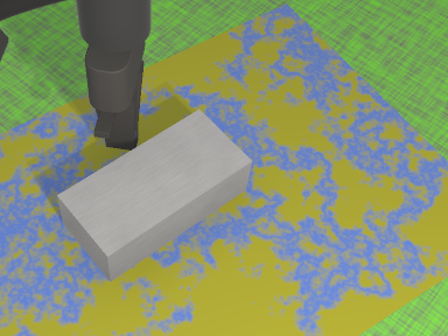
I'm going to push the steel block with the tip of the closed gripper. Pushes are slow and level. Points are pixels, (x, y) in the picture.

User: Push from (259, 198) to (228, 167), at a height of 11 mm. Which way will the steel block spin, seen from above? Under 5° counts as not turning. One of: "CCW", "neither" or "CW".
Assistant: CCW
